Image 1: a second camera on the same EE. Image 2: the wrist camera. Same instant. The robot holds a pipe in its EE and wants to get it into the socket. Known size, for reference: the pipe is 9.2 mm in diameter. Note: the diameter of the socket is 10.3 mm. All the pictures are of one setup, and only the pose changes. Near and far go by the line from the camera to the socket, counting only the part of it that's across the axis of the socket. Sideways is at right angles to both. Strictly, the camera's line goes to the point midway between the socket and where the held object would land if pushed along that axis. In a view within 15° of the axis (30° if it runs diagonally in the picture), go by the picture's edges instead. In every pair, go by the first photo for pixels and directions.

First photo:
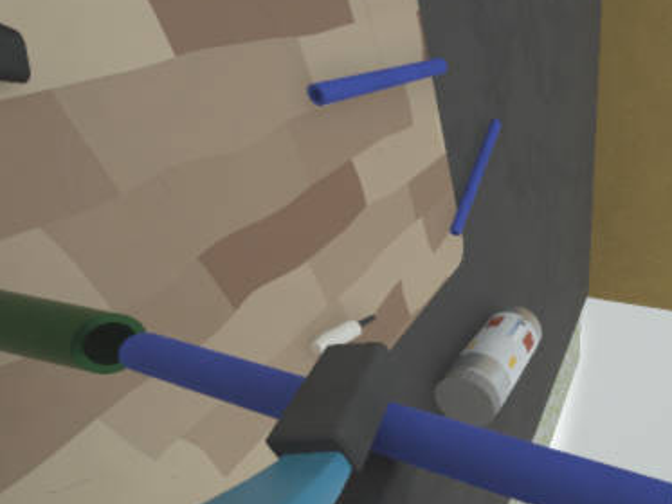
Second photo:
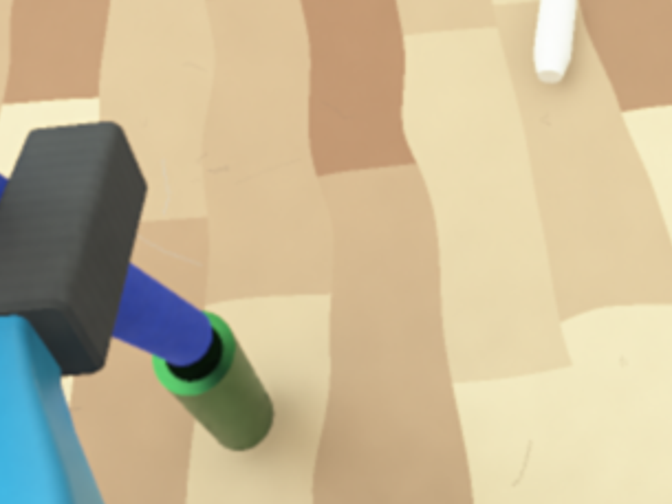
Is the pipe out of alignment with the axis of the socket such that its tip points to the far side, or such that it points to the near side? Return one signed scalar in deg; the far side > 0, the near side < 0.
+7
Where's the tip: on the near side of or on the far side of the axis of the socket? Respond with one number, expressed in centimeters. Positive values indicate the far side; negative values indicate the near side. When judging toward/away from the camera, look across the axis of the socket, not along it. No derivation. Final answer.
+0.03
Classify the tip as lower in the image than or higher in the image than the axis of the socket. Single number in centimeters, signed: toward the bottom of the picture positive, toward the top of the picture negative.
+0.02

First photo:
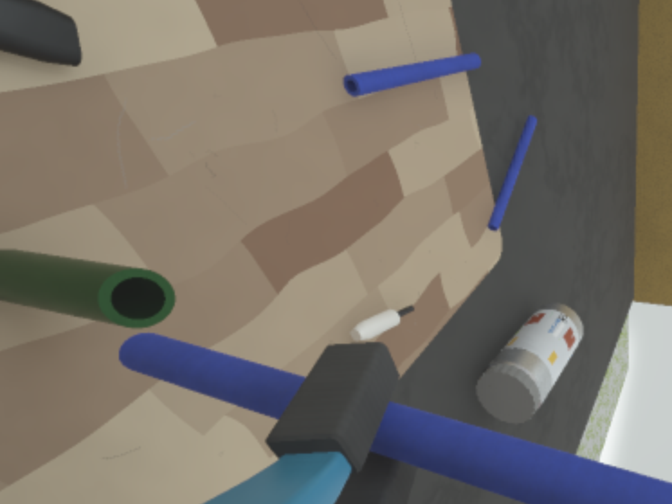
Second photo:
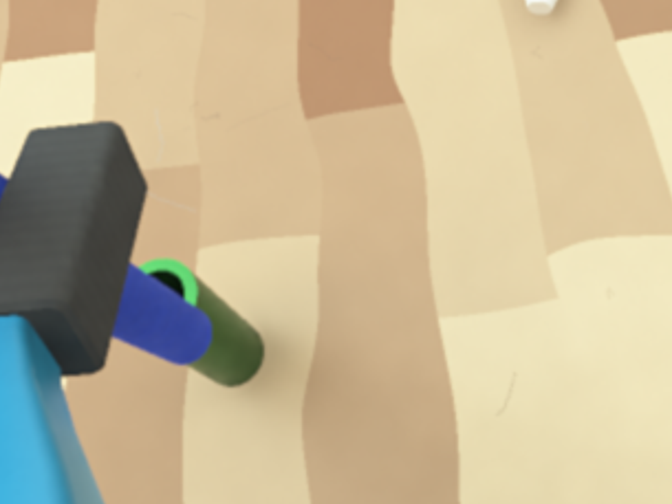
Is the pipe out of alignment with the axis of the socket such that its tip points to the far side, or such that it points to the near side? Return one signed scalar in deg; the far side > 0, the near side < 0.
+1
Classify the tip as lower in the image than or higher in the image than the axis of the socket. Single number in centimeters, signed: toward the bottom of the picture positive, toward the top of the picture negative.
+1.19

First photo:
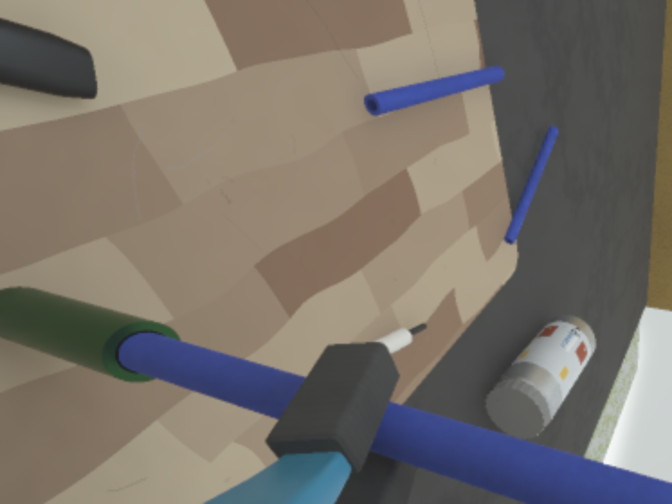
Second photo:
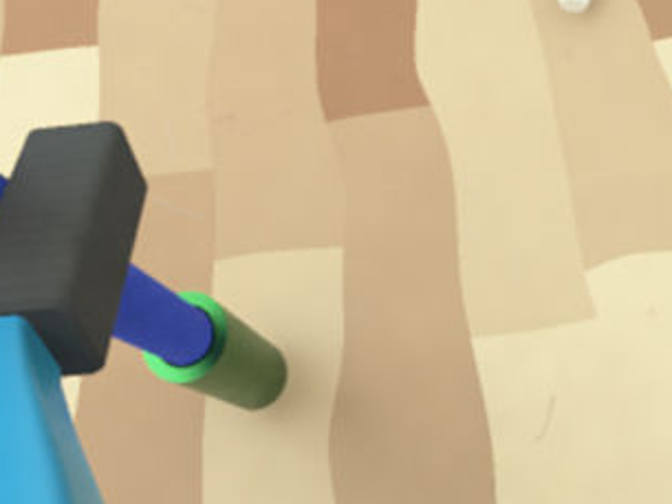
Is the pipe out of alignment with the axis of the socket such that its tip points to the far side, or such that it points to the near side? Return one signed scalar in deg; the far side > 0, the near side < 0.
0
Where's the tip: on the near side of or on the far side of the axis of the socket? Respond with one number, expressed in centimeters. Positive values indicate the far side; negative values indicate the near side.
0.00
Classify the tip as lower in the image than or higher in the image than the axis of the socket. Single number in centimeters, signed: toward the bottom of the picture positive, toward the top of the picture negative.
0.00

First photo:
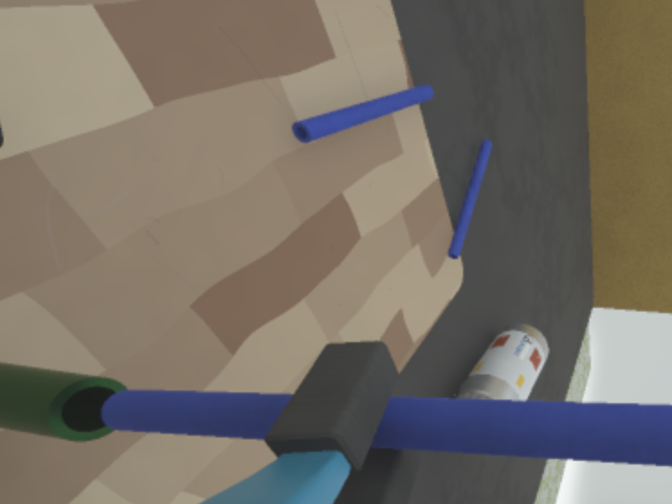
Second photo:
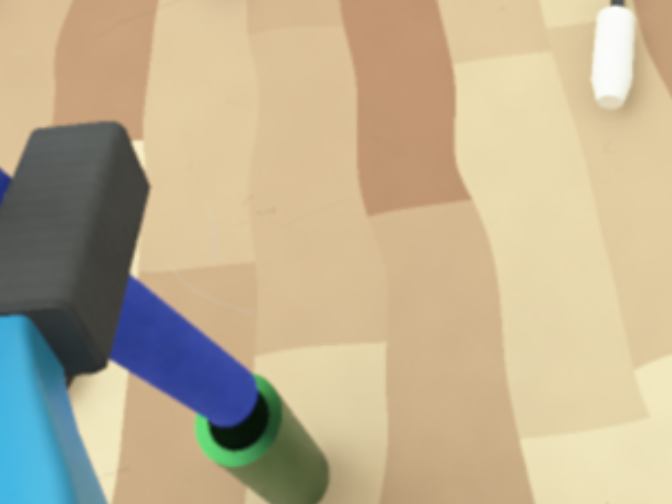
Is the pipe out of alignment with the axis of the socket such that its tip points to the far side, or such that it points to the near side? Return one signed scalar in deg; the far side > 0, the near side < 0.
+6
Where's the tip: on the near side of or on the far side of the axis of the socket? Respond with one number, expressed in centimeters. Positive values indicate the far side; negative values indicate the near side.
+0.11
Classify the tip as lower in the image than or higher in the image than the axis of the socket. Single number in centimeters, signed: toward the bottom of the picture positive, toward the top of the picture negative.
-0.11

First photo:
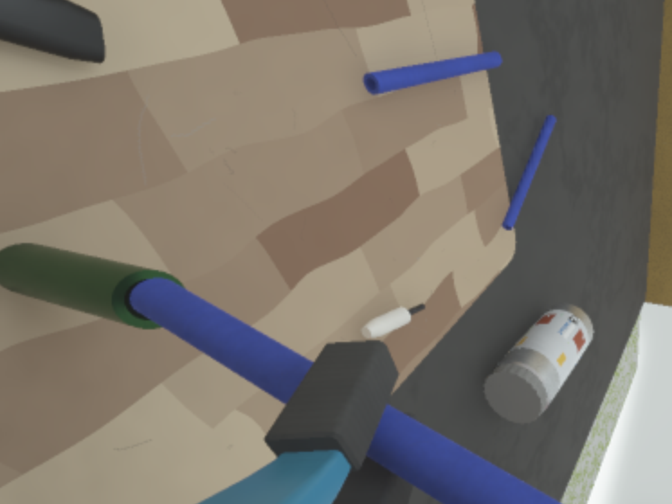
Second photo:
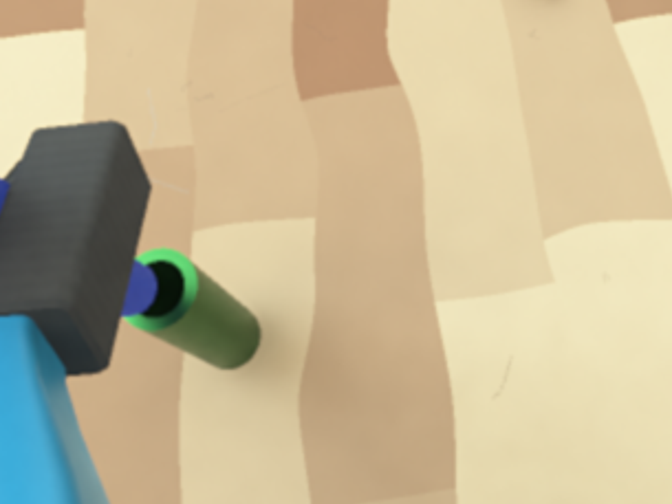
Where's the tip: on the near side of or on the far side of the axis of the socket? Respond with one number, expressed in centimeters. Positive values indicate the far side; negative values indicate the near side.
-0.28
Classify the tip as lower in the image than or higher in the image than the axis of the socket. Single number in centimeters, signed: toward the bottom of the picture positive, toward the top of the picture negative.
-0.09
